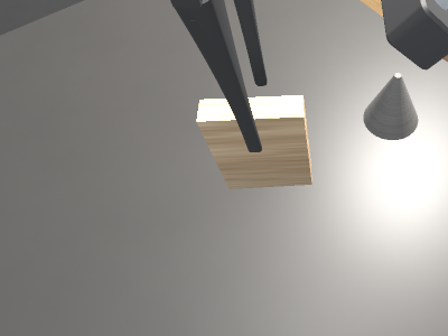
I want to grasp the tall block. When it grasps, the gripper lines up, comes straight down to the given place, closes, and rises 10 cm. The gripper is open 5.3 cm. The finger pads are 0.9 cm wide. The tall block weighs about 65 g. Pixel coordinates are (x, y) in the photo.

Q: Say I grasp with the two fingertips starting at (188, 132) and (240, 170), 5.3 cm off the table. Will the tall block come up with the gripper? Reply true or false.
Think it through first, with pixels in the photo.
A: Way in: clear.
The fingers overlap it by 3.2 cm from their tips.
They meet a corner or a slope.
That's too steep for friction to hold.
Answer: false
